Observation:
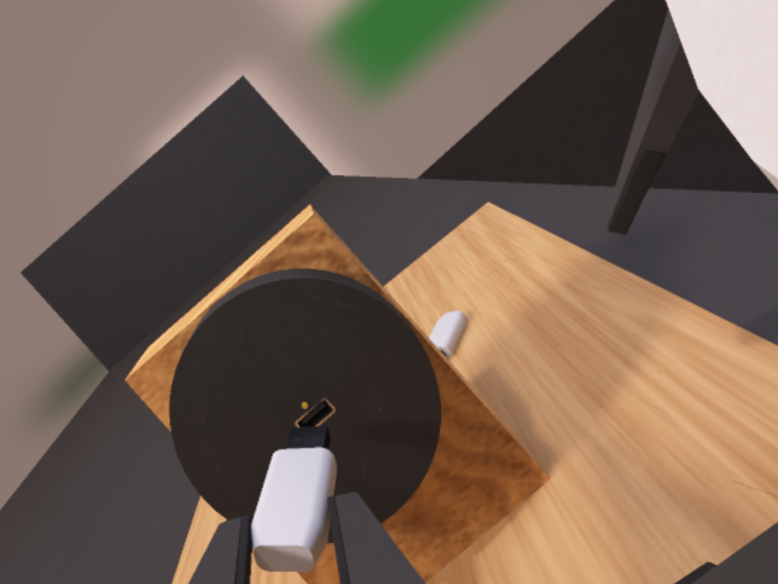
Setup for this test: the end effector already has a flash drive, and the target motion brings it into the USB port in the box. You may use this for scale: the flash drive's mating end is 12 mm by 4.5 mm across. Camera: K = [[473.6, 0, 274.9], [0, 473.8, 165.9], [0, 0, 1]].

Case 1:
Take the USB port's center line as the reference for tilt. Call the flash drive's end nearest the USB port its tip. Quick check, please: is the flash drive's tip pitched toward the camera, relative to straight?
Yes
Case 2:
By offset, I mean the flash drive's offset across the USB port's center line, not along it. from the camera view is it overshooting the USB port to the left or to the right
to the left
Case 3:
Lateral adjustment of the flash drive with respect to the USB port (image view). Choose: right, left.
Right
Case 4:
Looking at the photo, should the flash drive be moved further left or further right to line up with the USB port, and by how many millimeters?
Further right, 1.9 mm
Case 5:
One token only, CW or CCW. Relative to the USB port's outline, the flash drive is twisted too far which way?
CW
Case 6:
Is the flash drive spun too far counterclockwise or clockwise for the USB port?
Clockwise
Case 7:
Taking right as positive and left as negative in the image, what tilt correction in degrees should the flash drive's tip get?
-12°
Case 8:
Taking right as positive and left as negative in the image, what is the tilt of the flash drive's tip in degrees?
12°
